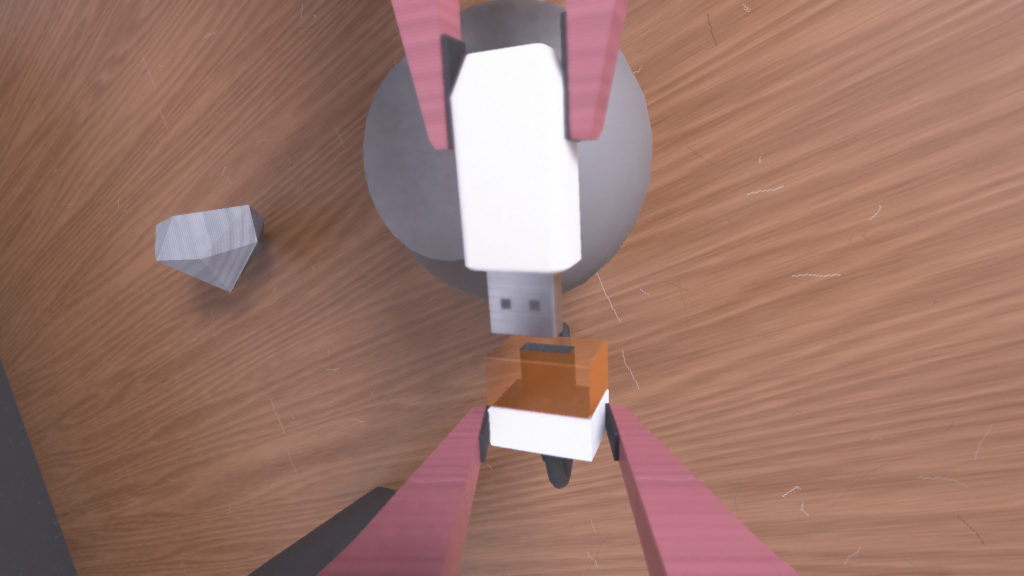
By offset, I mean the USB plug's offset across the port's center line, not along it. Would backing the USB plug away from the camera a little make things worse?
No
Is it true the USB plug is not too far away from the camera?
Yes
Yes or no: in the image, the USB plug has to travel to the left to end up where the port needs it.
No
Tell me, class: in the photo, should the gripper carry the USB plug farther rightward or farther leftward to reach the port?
It should carry it farther rightward.
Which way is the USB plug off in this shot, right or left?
It's off to the left.
